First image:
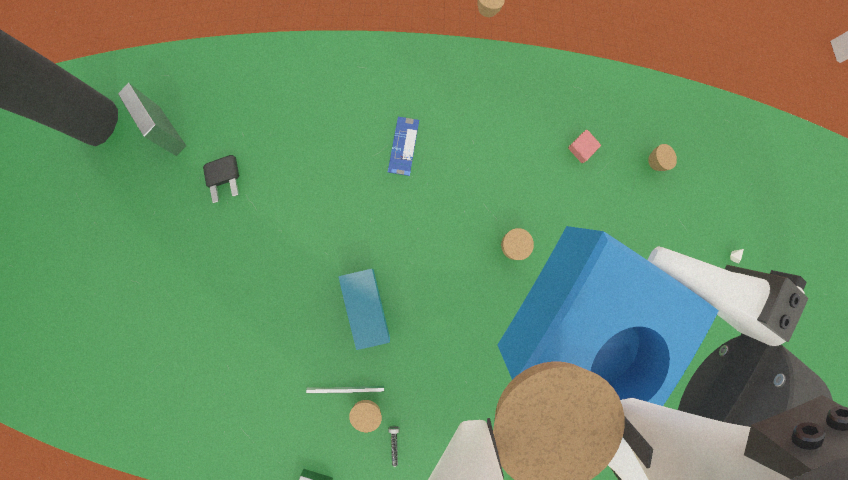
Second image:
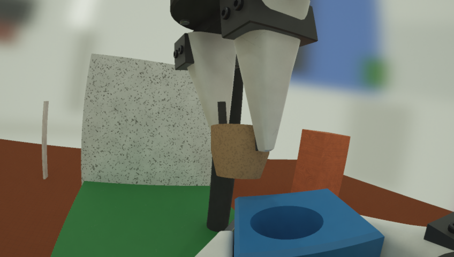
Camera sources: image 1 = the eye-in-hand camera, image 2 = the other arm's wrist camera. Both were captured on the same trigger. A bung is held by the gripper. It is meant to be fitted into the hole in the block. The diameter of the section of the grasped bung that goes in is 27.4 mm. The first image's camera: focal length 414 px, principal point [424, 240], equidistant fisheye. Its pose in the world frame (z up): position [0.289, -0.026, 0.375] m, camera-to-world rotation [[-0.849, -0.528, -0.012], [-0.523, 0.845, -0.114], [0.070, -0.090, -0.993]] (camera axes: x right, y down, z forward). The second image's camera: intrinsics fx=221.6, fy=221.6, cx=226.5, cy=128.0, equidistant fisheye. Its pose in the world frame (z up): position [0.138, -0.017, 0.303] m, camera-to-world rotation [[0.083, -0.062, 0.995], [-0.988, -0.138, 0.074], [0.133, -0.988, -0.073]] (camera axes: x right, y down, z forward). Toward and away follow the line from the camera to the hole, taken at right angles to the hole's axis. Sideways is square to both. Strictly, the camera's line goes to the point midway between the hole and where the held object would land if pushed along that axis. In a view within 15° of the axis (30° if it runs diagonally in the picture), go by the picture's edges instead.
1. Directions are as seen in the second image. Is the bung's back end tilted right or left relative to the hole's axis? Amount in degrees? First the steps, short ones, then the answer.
Leading end at [238, 176]
20 mm back along its center line: [241, 134]
If it were straight, that would be at [236, 134]
The difference has a component of 4.4 px right
At about 2.15 px/mm, that's 4.4 / 2.15 = 2.0 mm
Its back end leans asin(2.0 / 20) = 6° that way, so its leading end points left
Answer: right, 6 degrees
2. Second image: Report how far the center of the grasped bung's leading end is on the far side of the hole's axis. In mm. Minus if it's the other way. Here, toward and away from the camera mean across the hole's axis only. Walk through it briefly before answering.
The second image: leading end at [238, 176], hole at [286, 220]
The first image: leading end at [544, 404], hole at [631, 370]
Let g be the gap along the axis, d the offset away from the second image's camera, and s the offset to the right in the second image
s ≈ -19.9 mm
In the second image it looks 20.0 mm out along the axis: 0.89 g + 0.46 d + 0.06 s = 20.0
In the first image it looks -11.5 mm out along the axis: 0.57 g - 0.82 d - 0.06 s = -11.5
Solving: g = 11.6 mm, d = 23.6 mm
Answer: 23.6
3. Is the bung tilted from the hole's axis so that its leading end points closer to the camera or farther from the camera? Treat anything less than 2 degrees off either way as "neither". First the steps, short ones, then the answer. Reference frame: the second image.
If it were straight, the bung would be seen about 74° from end-on
It's seen about 85° from end-on
Its back end leans 85 - 74 = 11° farther from the camera, so its leading end points closer to the camera
Answer: closer
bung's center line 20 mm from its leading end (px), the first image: [558, 428]
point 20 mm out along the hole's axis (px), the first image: [661, 397]
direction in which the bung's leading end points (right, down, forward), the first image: [0.13, 0.12, 0.98]
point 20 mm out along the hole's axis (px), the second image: [287, 169]
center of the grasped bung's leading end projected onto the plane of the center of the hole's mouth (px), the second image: [239, 199]
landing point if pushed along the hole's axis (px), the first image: [535, 386]
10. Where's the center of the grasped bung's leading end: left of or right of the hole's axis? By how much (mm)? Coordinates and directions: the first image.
left, 24.8 mm
